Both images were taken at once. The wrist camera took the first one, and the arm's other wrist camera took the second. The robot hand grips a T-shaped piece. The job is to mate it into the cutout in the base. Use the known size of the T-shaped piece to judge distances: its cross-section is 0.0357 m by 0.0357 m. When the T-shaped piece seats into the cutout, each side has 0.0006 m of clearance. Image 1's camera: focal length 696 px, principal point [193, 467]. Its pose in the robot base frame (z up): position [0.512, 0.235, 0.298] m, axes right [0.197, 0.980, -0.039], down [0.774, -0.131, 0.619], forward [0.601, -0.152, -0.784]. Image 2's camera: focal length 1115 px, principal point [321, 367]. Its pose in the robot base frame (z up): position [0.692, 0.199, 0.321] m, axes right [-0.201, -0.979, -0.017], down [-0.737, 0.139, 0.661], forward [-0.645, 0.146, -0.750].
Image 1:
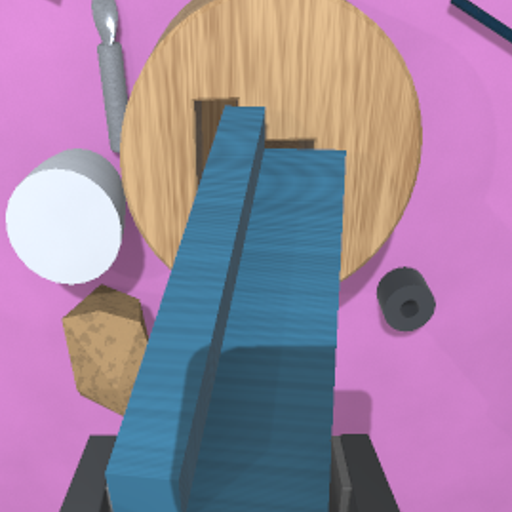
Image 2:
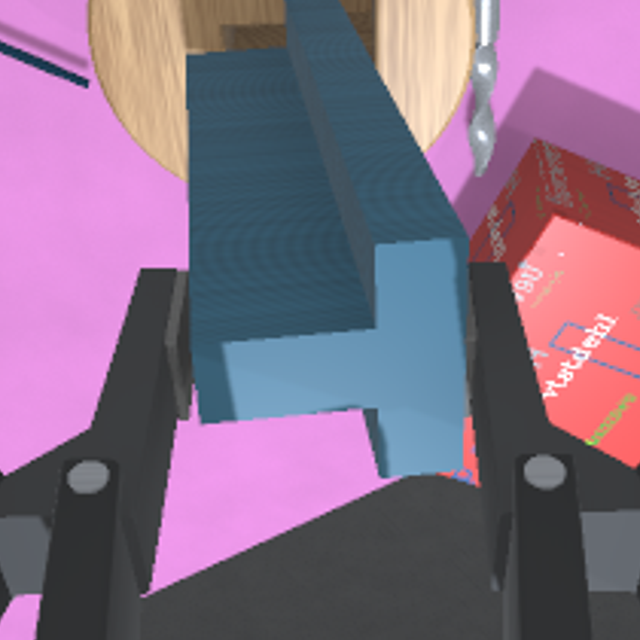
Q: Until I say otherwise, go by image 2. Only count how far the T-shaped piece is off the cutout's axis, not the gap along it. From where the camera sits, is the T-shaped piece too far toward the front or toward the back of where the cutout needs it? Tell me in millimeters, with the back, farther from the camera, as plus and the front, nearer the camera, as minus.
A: +2.4 mm
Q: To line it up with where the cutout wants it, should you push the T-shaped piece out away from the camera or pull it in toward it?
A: Pull in
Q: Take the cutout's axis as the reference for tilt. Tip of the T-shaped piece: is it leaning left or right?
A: Left.
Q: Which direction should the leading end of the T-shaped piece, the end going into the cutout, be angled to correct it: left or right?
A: right
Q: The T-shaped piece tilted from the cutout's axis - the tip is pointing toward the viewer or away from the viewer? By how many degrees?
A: 12° away
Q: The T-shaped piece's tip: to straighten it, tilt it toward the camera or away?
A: Toward, by 12°.
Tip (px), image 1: [284, 168]
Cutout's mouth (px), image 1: [254, 164]
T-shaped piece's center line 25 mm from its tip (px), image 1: [277, 210]
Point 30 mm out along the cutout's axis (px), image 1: [257, 194]
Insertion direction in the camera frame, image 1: [0.04, -0.62, 0.78]
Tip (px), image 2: [263, 73]
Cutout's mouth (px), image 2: [300, 51]
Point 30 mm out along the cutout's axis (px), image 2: [296, 111]
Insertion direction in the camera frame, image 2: [0.02, -0.66, 0.75]
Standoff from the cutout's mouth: 9.2 mm
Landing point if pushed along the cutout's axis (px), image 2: [265, 56]
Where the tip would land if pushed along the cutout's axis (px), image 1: [282, 160]
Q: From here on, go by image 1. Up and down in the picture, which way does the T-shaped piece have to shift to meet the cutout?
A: Down
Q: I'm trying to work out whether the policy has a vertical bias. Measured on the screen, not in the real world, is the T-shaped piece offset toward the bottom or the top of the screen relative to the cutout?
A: Top
